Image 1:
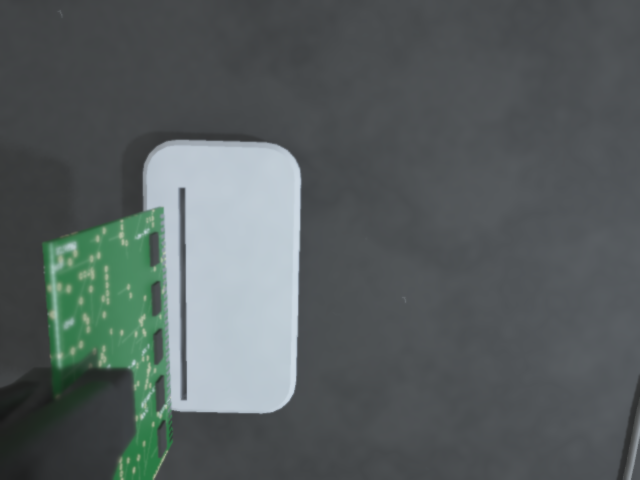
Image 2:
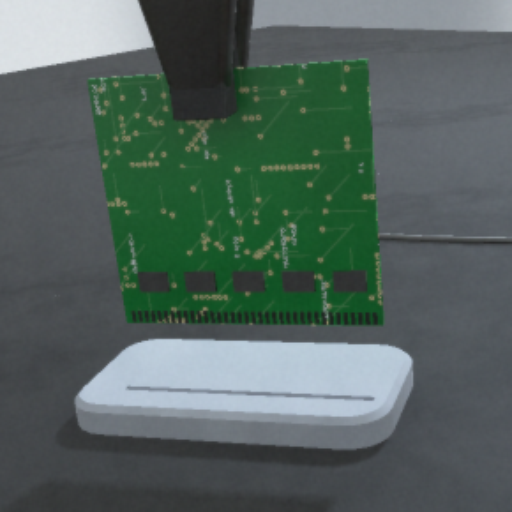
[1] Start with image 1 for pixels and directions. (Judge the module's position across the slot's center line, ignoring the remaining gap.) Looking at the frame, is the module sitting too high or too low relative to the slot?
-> Too low

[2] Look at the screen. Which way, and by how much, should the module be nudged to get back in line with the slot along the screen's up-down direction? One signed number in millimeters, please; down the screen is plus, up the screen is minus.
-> -4 mm
